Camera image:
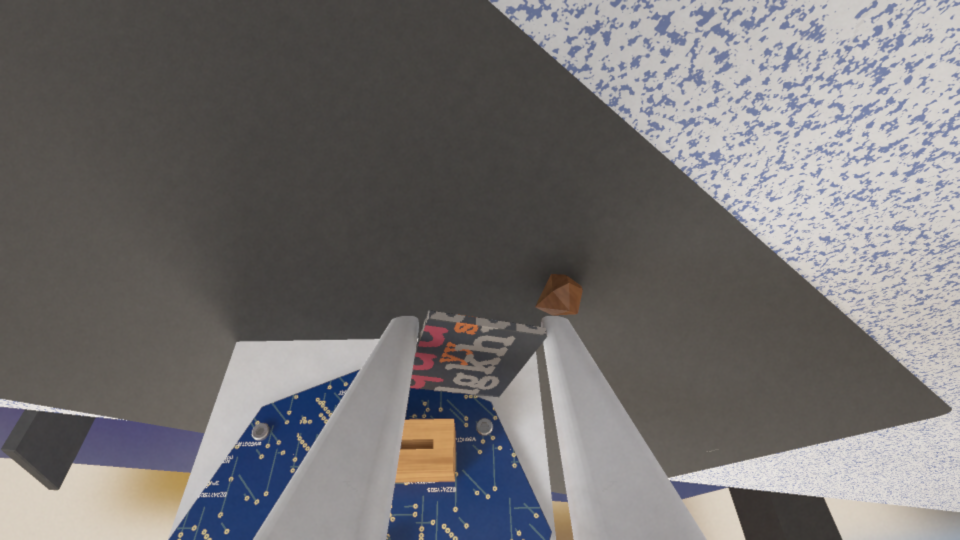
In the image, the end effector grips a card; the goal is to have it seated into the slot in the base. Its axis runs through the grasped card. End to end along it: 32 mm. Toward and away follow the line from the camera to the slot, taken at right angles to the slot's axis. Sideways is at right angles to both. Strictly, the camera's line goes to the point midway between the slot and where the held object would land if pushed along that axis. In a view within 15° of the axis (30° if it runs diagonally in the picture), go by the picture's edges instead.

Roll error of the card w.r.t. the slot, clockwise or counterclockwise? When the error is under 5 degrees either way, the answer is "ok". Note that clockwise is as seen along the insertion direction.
ok

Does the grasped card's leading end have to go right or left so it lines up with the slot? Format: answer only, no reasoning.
Left

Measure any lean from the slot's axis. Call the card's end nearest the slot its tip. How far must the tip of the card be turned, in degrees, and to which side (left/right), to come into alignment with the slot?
15 degrees, right

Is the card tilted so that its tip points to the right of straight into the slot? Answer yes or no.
no

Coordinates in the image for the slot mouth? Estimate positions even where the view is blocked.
(390, 444)

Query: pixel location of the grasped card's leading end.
(452, 388)

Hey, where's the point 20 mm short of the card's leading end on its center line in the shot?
(473, 351)

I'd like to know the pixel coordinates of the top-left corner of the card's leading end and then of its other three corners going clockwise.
(404, 379), (498, 389), (498, 397), (403, 387)

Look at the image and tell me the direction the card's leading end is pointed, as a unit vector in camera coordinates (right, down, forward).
[-0.27, 0.60, 0.76]

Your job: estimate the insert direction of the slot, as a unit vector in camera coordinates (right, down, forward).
[0.00, 0.61, 0.79]

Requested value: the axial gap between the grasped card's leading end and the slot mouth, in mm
25.5

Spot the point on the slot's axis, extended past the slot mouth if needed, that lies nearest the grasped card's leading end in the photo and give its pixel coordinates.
(373, 412)

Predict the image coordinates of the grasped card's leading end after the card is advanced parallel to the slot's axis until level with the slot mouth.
(456, 423)
